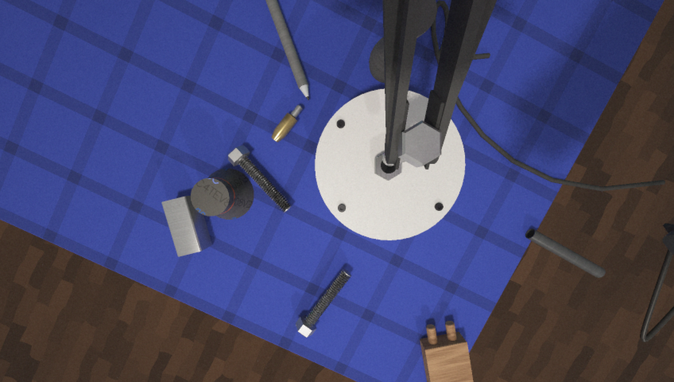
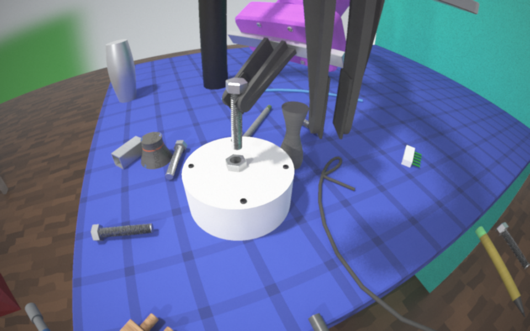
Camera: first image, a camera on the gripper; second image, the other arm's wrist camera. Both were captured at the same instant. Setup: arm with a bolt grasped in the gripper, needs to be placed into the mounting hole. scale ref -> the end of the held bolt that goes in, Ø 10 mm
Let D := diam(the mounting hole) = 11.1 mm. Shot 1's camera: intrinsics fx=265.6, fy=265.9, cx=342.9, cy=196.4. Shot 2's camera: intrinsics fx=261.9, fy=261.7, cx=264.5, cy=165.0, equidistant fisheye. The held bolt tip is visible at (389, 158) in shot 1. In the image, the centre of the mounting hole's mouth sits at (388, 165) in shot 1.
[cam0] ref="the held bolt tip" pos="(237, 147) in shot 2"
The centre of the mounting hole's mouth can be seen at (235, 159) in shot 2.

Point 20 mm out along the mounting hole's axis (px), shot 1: (395, 164)
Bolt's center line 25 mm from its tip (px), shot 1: (399, 154)
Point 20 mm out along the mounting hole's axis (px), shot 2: (234, 141)
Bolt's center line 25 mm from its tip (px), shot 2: (236, 123)
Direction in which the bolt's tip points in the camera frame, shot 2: [-0.05, 0.79, 0.61]
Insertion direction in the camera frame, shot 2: [-0.02, 0.78, 0.63]
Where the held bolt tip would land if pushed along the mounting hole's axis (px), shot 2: (237, 157)
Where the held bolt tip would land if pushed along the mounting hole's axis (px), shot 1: (386, 159)
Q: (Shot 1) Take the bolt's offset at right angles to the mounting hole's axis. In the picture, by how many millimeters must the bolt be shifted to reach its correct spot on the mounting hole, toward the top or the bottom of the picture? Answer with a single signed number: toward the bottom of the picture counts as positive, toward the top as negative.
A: +4.0 mm
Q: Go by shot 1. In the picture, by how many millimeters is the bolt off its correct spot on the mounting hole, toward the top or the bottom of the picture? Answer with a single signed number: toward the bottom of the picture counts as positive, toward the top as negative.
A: -4.0 mm
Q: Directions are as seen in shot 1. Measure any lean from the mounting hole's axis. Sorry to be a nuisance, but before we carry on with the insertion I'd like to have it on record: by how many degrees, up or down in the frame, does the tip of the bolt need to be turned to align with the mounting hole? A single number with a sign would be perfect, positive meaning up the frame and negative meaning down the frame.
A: +2°
